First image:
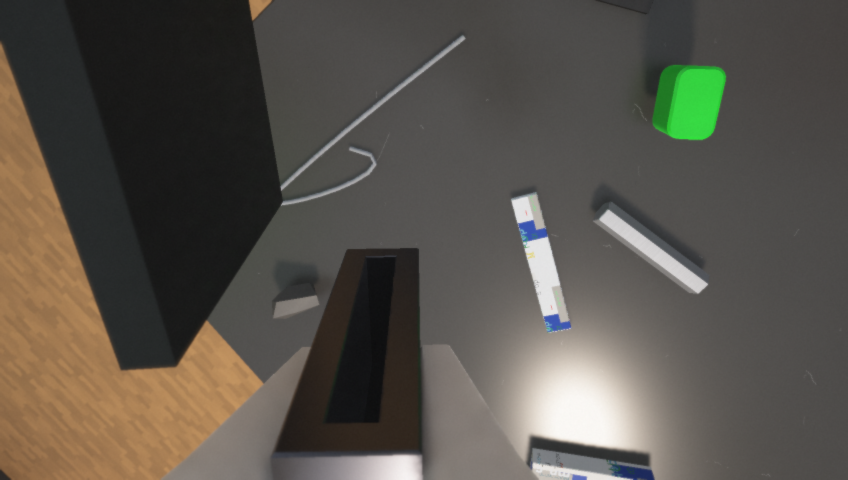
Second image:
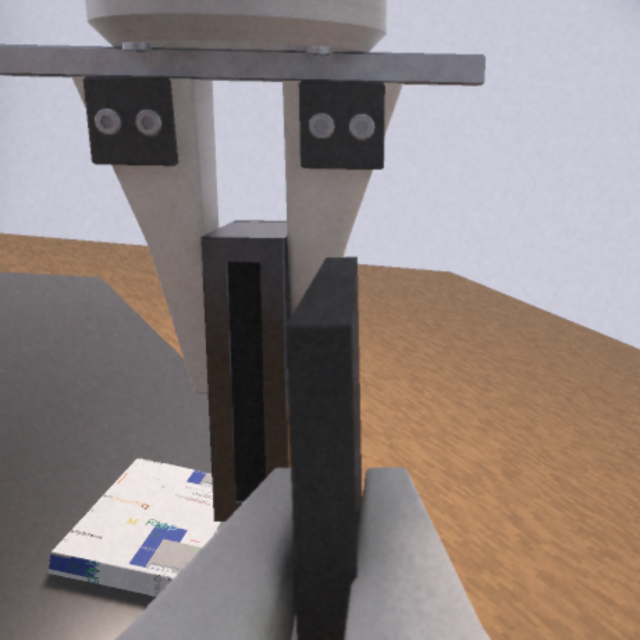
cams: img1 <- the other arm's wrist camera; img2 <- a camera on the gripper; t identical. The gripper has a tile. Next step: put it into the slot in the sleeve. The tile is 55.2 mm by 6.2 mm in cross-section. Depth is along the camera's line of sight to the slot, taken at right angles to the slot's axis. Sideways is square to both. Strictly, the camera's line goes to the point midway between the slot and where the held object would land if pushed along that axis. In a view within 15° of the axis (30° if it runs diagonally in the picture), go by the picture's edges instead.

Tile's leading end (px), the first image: [227, 260]
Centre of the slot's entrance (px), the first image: [370, 314]
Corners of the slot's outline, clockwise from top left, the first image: [366, 256], [395, 256], [378, 421], [324, 422]
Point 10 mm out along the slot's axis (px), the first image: [368, 262]
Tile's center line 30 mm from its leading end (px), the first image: [183, 66]
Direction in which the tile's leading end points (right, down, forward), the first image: [0.04, 0.91, 0.41]
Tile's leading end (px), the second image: [344, 392]
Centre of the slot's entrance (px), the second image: [247, 387]
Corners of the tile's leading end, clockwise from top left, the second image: [326, 257], [357, 256], [362, 519], [333, 520]
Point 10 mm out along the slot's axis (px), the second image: [237, 403]
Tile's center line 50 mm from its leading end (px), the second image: [335, 500]
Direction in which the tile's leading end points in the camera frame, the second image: [-0.05, -0.16, 0.99]
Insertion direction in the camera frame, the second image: [-0.01, -0.23, 0.97]
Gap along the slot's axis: 12.3 mm
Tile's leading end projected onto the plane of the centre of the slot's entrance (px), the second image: [348, 372]
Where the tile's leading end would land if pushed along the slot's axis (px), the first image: [238, 327]
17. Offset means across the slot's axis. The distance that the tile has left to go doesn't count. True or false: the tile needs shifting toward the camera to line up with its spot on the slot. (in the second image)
False
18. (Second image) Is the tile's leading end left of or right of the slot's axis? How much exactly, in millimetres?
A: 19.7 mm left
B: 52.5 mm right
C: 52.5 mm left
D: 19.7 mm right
D
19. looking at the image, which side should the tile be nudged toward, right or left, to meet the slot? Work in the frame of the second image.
left
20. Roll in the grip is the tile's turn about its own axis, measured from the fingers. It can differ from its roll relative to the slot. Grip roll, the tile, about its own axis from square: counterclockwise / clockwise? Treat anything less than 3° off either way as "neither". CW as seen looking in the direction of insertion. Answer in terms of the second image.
neither
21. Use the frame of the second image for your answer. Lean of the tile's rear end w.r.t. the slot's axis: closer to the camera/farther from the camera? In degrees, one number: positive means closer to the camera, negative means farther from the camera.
4.4
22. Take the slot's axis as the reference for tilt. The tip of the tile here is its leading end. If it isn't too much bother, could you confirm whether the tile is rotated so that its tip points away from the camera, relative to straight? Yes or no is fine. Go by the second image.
Yes
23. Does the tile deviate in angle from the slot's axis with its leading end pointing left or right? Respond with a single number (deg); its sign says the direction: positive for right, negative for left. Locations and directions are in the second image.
-0.5
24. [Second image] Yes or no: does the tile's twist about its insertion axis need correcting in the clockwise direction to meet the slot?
Yes
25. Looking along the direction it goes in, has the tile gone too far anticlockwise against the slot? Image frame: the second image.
Yes
